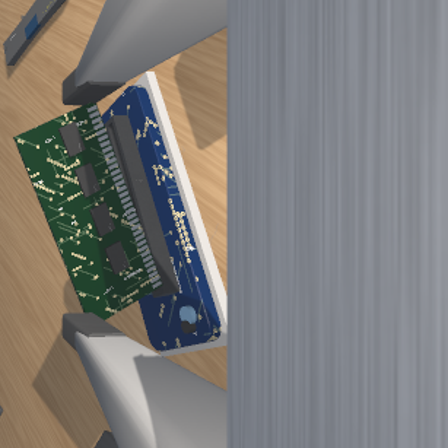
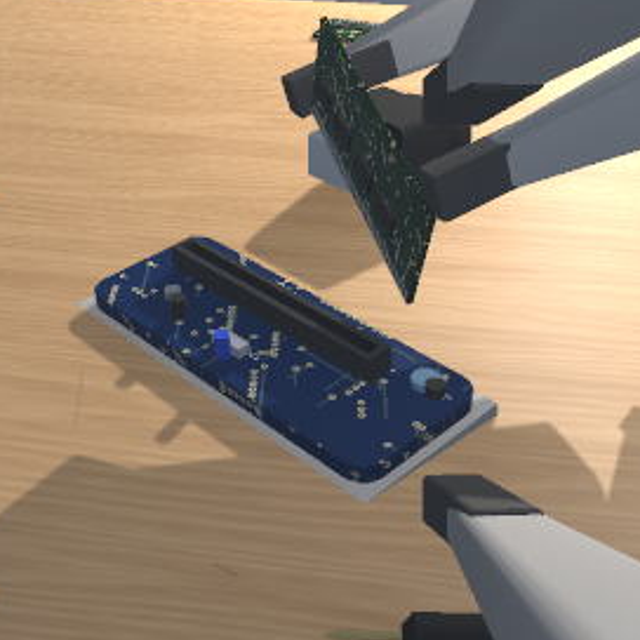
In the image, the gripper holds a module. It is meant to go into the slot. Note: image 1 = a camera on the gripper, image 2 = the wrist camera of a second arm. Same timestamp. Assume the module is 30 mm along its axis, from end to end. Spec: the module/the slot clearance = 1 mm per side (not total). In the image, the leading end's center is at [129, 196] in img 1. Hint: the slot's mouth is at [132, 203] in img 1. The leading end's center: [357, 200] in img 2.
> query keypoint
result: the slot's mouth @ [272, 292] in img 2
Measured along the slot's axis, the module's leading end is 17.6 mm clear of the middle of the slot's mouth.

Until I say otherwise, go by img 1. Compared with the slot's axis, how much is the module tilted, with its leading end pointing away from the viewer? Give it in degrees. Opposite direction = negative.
-2

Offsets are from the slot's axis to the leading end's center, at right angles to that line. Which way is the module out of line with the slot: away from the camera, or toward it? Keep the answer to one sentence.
It is out of line toward the camera.

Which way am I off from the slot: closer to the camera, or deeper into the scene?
Closer to the camera.

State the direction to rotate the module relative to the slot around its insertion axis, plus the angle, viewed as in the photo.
counterclockwise, 24°

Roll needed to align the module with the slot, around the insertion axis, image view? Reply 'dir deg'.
ccw 24

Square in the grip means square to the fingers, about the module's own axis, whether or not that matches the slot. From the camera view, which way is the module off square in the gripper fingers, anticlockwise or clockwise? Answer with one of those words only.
clockwise

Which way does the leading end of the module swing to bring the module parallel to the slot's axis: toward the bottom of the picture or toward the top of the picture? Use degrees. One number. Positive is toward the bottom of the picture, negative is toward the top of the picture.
20

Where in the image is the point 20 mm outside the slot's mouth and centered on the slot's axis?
[86, 207]

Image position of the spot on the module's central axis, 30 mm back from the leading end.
[54, 235]

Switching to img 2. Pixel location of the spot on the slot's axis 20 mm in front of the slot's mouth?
[267, 222]

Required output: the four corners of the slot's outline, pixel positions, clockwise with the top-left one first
[180, 245], [191, 240], [379, 346], [368, 353]

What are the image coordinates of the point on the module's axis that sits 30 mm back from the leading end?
[374, 110]

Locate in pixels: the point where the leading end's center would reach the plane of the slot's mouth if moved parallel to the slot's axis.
[358, 259]

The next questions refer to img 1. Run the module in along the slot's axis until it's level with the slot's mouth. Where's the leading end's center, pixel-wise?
[173, 191]

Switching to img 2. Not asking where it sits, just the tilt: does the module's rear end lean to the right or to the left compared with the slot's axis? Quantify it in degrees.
right, 7°

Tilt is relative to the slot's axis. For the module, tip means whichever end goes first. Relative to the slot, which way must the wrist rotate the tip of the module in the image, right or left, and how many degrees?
Right, 7 degrees
